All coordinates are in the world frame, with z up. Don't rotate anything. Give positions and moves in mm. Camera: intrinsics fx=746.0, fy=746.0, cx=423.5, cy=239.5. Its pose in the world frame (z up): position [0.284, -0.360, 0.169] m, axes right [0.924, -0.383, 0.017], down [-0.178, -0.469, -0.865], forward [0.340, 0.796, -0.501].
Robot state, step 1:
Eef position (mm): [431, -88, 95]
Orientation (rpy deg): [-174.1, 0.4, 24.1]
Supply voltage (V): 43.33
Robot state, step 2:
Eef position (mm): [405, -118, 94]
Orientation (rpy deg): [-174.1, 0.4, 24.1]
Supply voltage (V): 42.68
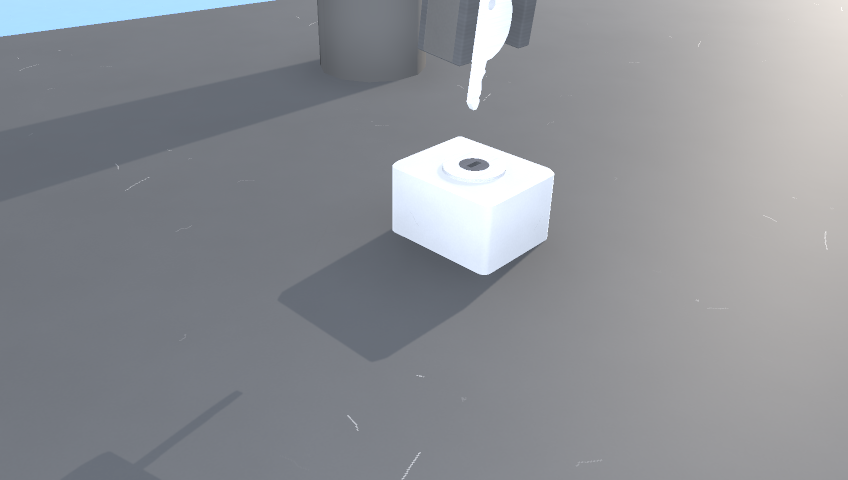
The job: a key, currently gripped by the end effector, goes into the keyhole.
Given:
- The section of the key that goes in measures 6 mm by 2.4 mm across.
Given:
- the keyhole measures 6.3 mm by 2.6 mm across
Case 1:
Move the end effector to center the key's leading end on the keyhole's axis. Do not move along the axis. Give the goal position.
[406, -120, 94]
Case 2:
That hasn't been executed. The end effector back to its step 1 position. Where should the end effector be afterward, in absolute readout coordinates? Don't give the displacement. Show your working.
Now at [405, -118, 94]
Move by [26, 30, 1]
x: 405 + 26 = 431
y: -118 + 30 = -88
z: 94 + 1 = 95
So: [431, -88, 95]
